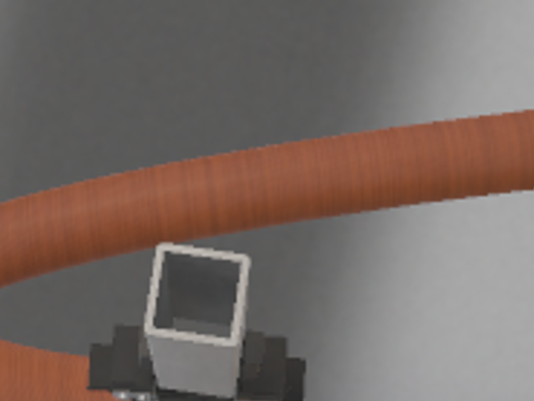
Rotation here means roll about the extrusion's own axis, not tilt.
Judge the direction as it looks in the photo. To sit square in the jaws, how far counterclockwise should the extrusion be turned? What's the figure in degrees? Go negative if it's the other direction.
5
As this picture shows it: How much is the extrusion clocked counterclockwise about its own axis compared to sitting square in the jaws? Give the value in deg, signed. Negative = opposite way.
-5
